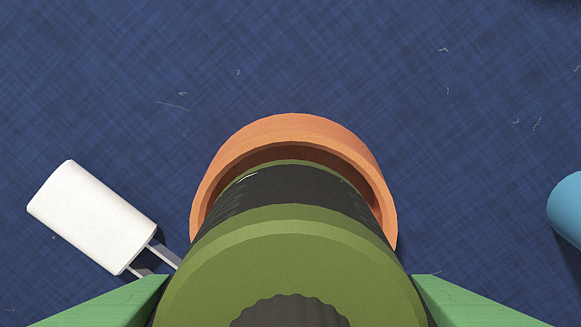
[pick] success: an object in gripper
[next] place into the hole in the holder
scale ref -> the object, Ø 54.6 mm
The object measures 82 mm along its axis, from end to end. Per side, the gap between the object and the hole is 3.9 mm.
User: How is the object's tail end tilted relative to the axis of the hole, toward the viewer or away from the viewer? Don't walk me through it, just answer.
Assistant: Toward

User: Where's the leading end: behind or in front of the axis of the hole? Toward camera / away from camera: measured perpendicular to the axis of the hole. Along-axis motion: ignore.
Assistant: In front

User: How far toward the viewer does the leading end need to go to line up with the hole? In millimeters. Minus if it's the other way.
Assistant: -3.4

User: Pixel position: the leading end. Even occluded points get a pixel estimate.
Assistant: (290, 242)

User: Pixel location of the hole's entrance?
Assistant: (293, 233)

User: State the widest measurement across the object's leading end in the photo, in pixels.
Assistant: 158 px

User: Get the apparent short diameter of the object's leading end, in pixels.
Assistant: 150 px

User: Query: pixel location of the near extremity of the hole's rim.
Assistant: (296, 147)

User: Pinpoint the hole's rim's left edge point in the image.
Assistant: (203, 229)

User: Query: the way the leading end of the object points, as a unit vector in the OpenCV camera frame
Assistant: [0.00, -0.18, 0.98]
